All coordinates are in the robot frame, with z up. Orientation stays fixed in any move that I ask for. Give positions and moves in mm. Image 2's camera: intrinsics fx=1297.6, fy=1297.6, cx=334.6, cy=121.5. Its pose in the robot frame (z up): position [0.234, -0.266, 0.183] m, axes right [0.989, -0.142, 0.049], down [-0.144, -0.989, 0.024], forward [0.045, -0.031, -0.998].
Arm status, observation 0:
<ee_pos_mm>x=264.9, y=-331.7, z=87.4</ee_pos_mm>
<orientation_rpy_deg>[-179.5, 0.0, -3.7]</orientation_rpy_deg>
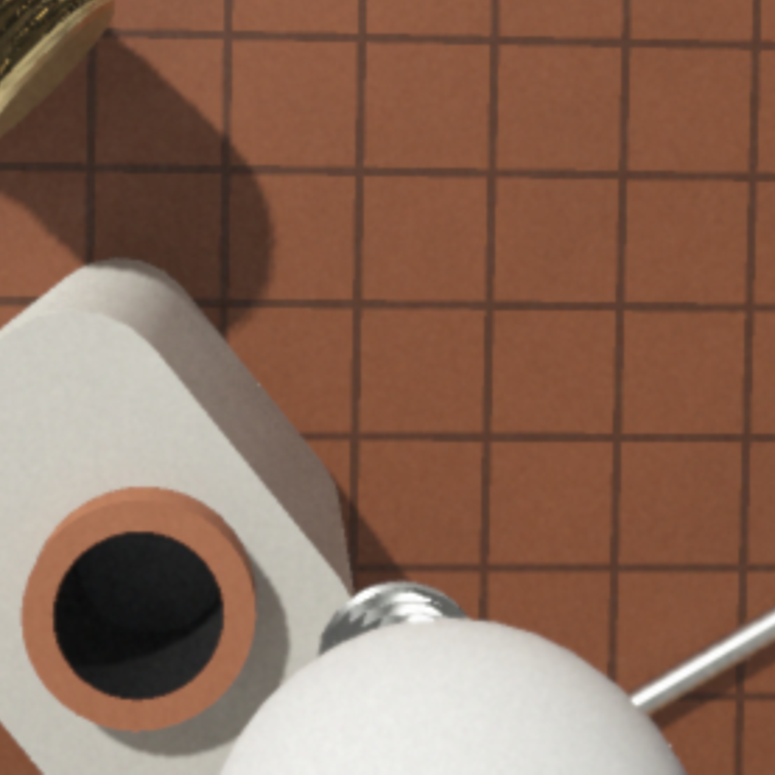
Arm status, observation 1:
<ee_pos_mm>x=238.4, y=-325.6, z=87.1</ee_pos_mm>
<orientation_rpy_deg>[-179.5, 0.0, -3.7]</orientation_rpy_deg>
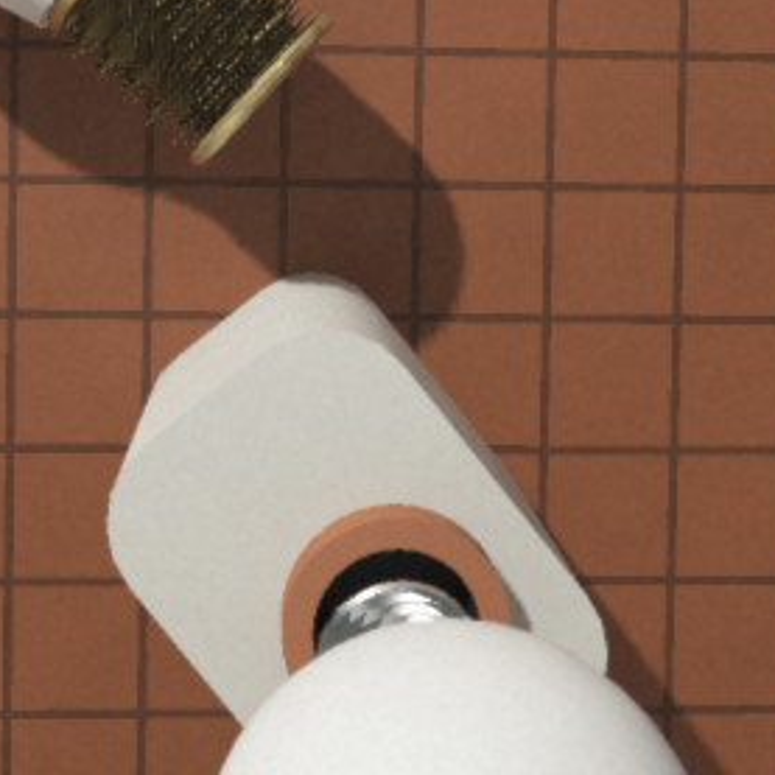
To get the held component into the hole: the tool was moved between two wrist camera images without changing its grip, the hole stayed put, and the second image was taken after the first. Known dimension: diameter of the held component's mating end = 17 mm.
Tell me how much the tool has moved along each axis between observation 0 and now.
x=-26.5, y=6.1, z=-0.3
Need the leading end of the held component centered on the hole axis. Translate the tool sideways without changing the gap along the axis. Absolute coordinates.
x=238.8, y=-325.7, z=87.1
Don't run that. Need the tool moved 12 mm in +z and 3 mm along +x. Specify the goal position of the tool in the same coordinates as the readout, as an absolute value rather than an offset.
x=241.4, y=-325.6, z=99.1
